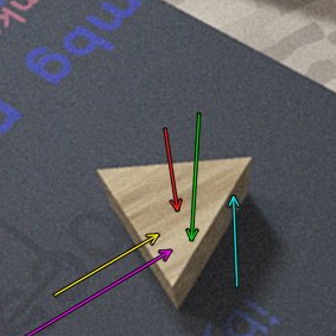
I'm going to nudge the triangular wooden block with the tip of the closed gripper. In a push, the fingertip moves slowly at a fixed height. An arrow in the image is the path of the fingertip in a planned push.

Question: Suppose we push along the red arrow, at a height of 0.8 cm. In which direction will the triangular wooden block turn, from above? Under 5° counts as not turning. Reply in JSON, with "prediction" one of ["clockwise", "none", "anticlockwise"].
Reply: {"prediction": "none"}
